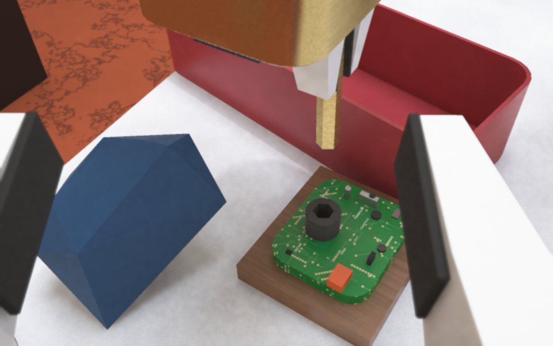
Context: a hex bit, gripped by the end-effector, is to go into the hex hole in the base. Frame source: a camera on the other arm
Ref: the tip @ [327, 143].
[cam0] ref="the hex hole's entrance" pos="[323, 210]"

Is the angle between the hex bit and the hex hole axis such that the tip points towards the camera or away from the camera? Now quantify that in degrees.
2° towards
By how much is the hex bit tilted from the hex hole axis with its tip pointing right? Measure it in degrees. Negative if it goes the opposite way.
1
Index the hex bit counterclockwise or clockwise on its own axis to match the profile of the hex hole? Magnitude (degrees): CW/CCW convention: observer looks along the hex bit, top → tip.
2° clockwise
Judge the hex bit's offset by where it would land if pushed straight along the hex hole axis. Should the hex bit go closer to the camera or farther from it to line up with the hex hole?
Closer
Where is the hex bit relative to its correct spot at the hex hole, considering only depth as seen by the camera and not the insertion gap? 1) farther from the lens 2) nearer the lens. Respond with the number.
1
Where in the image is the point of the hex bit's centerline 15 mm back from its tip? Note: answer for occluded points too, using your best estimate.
[328, 115]
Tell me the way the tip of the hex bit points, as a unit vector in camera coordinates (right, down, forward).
[0.04, 0.72, 0.70]
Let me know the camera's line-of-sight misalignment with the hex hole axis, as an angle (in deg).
40
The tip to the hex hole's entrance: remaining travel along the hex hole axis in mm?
42.5 mm
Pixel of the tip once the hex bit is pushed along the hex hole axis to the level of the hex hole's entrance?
[323, 207]
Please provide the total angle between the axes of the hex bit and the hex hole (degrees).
2
